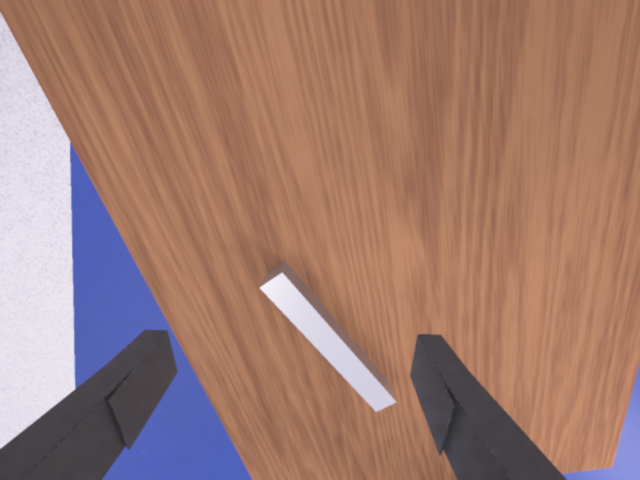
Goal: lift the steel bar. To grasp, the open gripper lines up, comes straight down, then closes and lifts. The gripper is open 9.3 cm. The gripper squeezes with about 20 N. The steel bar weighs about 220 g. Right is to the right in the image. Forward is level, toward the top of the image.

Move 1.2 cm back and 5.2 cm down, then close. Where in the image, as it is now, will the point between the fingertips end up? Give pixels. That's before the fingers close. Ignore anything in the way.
[302, 301]

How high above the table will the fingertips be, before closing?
1.1 cm

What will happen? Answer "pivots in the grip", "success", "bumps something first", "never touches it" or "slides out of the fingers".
success

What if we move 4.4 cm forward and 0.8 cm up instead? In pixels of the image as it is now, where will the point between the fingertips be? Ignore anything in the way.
[284, 258]

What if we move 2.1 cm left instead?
[240, 353]

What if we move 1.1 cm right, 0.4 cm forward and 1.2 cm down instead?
[320, 324]

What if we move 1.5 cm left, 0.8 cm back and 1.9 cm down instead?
[265, 334]
